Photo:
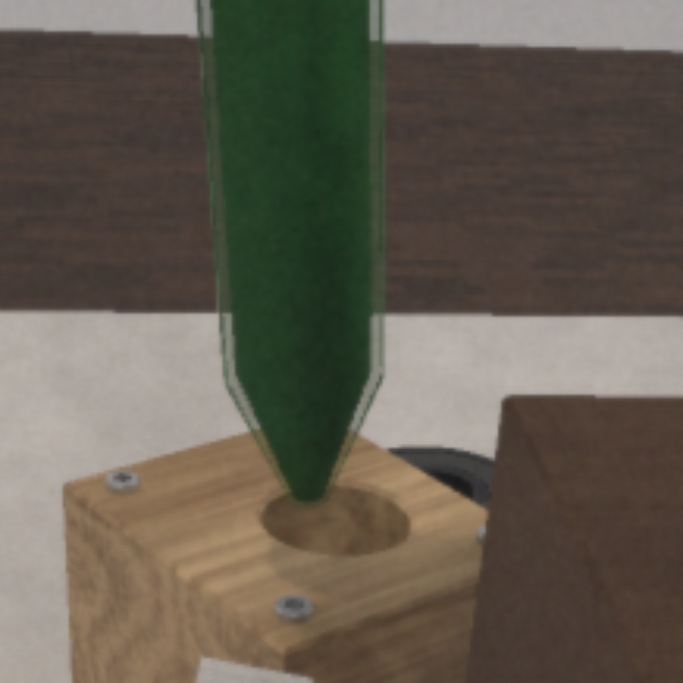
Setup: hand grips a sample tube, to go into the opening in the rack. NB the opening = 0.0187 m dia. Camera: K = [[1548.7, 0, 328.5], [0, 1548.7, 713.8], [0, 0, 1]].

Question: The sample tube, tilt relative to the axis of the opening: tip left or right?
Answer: right

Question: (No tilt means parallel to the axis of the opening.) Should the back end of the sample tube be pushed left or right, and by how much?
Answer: Right, 5°

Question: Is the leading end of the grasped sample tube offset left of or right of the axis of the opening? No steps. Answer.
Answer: left

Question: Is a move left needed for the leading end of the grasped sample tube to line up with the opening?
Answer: no

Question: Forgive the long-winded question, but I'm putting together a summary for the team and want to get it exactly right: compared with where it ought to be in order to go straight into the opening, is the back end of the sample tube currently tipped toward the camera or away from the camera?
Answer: Toward

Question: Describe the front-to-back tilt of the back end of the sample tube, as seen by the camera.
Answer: Leaning toward the camera

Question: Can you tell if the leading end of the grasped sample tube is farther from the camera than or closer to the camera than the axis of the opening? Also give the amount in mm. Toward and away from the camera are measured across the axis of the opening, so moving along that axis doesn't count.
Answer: 10 mm closer

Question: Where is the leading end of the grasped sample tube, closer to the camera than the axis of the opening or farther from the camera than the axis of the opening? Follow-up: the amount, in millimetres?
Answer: 10 mm closer
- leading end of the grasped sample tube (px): (308, 499)
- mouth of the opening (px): (336, 515)
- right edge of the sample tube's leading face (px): (327, 499)
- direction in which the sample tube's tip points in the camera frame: [0.02, 0.78, 0.63]
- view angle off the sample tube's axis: 59 degrees
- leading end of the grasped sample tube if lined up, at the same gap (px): (340, 464)
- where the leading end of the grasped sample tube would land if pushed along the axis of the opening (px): (305, 552)
